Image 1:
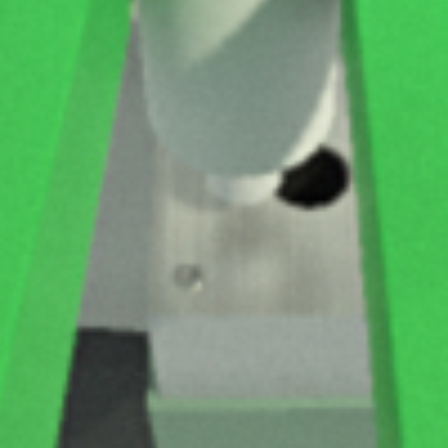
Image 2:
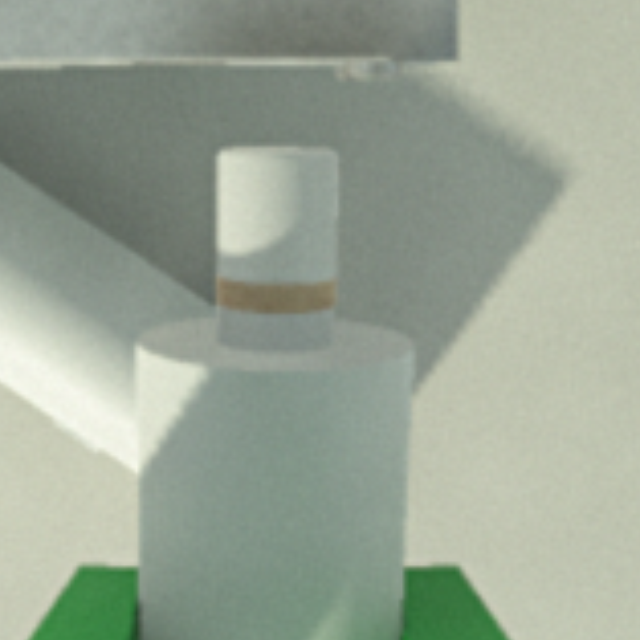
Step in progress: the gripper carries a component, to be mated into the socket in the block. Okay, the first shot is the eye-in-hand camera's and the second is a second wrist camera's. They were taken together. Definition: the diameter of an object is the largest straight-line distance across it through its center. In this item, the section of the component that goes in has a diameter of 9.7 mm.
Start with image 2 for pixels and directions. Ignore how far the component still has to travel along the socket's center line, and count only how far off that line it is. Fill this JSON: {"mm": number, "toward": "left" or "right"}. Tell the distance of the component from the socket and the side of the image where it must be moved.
{"mm": 8, "toward": "left"}

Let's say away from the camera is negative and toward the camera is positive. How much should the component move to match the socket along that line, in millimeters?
-6 mm
